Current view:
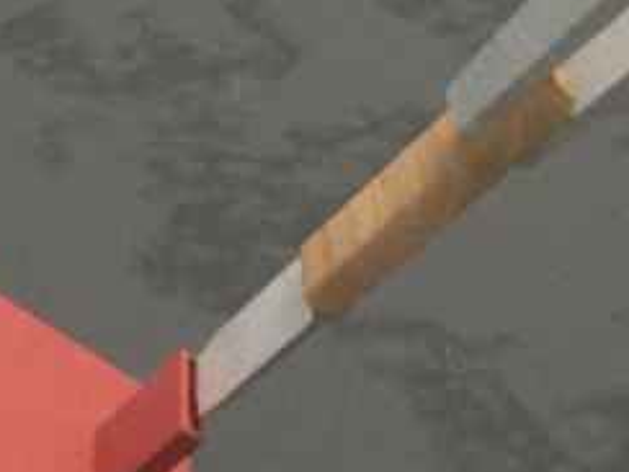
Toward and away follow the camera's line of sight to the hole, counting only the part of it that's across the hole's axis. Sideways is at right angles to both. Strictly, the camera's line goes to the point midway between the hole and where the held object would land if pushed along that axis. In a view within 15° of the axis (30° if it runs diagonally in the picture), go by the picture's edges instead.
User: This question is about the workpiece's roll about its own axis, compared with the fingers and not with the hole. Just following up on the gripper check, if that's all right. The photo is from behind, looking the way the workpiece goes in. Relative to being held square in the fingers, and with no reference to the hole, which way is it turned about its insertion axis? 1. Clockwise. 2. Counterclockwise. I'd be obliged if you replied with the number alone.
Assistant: 1

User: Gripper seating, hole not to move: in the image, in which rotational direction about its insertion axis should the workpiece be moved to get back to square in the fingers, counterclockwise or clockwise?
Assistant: Counterclockwise
